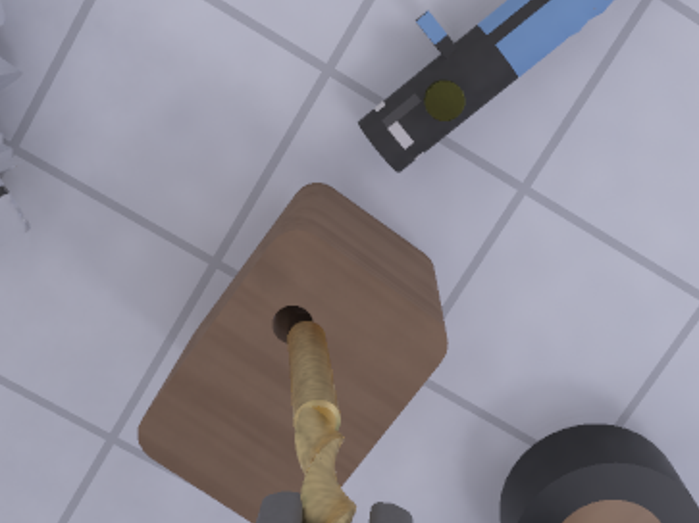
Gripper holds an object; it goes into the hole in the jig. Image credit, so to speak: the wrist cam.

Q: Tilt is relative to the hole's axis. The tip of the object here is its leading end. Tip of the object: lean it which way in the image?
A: Right

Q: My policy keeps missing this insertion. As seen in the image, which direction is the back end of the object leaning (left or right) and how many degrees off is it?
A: Right, 8 degrees

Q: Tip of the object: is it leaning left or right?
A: Left.

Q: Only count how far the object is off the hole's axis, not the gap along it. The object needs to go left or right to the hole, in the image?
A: Left

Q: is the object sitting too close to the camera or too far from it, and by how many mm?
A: too close to the camera, 2.6 mm

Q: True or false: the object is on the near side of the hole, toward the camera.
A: True

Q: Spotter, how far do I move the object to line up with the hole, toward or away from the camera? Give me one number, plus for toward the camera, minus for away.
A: -2.6 mm
